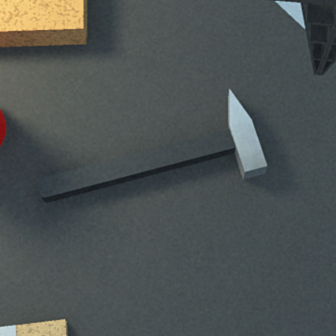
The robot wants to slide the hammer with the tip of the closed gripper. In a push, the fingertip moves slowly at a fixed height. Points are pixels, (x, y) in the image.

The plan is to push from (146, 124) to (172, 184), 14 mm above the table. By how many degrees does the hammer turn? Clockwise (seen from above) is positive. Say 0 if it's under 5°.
-32
